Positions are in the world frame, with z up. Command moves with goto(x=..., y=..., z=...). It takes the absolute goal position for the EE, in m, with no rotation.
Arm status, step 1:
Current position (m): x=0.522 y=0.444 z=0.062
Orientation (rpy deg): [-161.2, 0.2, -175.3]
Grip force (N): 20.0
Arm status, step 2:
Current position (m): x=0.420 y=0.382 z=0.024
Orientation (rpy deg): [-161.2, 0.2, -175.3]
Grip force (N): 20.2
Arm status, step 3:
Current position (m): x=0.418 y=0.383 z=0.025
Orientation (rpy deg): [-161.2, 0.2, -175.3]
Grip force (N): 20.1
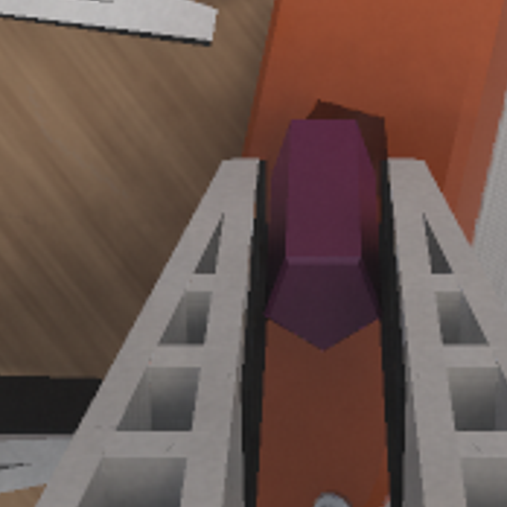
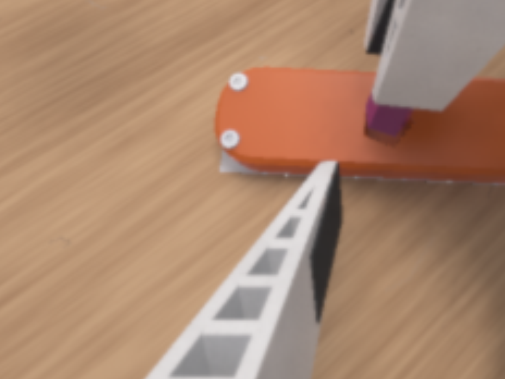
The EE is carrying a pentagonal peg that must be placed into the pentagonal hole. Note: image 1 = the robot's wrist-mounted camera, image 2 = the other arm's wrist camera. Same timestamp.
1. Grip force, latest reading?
20.1 N

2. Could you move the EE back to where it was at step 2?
goto(x=0.420, y=0.382, z=0.024)
